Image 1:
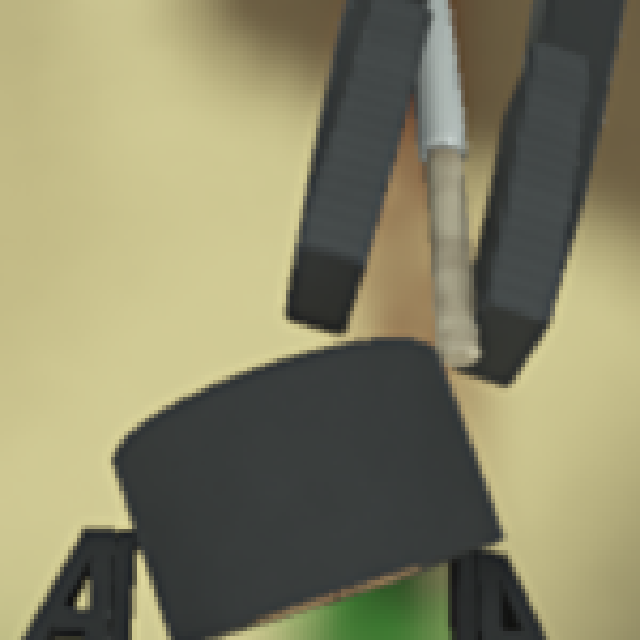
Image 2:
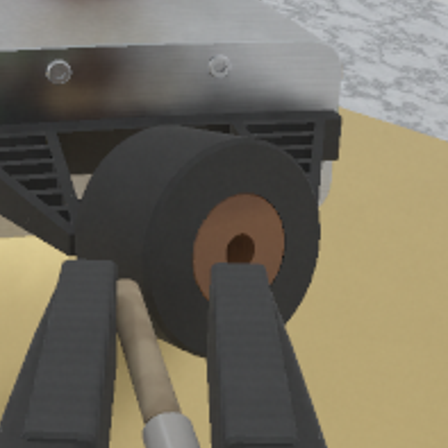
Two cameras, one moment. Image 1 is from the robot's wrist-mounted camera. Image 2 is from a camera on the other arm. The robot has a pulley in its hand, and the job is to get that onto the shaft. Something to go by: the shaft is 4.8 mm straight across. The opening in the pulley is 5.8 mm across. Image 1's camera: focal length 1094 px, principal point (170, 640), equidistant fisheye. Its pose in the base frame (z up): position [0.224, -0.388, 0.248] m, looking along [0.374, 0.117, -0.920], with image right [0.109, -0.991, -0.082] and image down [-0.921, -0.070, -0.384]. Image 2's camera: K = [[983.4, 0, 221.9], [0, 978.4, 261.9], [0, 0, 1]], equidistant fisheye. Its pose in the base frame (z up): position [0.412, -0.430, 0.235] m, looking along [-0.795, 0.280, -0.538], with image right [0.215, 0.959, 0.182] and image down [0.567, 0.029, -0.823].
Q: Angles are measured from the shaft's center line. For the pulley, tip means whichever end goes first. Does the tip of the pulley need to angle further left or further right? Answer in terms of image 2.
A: Further left
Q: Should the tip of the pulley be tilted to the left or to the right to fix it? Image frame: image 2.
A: The tip should be tilted to the left.
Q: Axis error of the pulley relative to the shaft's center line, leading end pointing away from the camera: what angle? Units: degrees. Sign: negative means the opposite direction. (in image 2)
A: -7
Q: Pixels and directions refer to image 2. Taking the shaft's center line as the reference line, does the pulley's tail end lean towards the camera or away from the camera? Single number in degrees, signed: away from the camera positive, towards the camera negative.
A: 7
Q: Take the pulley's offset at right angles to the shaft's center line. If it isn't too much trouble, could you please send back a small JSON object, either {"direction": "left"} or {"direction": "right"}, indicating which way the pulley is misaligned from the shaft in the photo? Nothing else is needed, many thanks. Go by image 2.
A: {"direction": "right"}
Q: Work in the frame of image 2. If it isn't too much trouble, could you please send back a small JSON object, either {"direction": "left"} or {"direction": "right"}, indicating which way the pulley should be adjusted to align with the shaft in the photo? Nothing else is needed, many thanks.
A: {"direction": "left"}
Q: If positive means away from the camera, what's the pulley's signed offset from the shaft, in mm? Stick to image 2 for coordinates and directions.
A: +7.4 mm
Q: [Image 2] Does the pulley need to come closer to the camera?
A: Yes.
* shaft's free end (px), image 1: (458, 359)
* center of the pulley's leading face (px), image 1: (273, 404)
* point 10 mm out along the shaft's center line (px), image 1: (462, 438)
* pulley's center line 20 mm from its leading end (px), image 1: (336, 586)
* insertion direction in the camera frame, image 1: [0.08, -0.94, 0.32]
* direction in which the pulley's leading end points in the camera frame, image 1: [-0.31, -0.95, 0.04]
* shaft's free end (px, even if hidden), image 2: (122, 290)
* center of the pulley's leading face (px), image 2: (240, 251)
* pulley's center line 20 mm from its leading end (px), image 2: (167, 228)
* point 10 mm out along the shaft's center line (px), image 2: (111, 255)
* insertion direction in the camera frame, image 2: [0.25, 0.52, -0.82]
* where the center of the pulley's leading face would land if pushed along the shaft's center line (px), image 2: (255, 279)
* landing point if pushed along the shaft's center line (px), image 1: (276, 339)
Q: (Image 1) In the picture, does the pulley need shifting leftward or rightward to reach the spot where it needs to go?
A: It needs shifting rightward.
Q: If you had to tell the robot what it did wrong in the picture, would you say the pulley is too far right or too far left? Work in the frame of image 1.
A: I'd say it's too far left.
